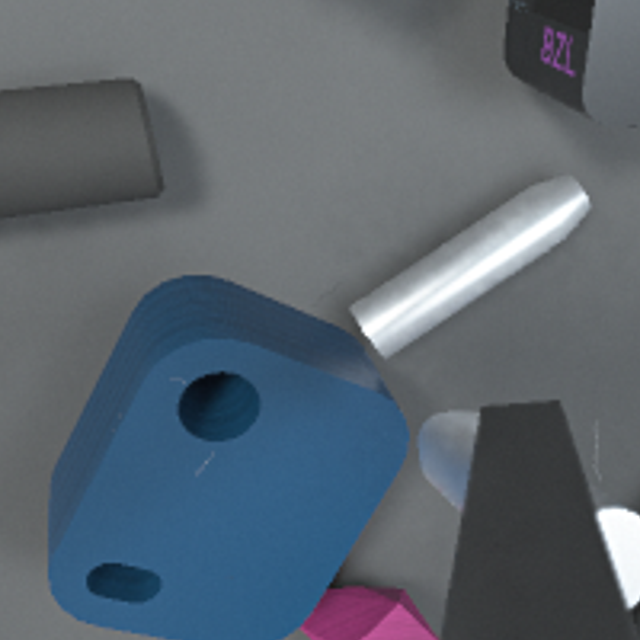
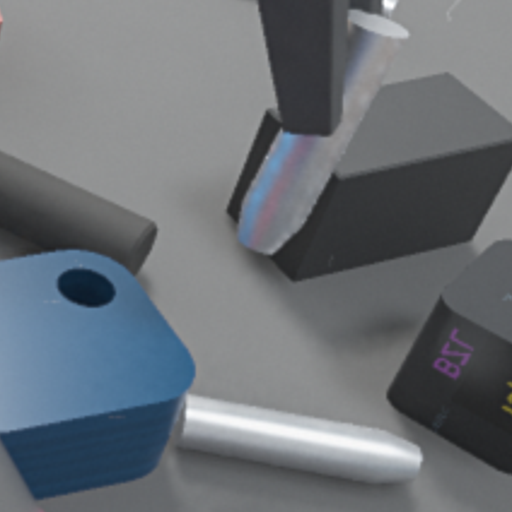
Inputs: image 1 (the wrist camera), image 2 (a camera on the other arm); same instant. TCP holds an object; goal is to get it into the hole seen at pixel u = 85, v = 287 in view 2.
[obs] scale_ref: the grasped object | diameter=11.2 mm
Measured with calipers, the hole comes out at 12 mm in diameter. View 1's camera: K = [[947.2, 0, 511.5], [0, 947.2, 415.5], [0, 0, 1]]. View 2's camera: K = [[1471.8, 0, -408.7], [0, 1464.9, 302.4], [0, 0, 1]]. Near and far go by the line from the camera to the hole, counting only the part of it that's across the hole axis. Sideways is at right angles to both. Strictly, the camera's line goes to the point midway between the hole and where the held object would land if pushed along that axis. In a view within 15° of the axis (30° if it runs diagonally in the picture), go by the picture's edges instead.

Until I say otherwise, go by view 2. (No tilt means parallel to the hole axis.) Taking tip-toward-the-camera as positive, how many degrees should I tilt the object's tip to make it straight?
-15 degrees
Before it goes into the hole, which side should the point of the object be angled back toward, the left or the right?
It should be angled back toward the right.
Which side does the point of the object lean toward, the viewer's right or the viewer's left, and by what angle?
The viewer's left, 6°
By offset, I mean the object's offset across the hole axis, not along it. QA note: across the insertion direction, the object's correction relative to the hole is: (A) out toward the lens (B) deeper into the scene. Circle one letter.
B
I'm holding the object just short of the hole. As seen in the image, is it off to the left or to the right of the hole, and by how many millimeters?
To the right, 26.8 mm
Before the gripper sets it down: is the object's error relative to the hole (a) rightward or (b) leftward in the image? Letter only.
a
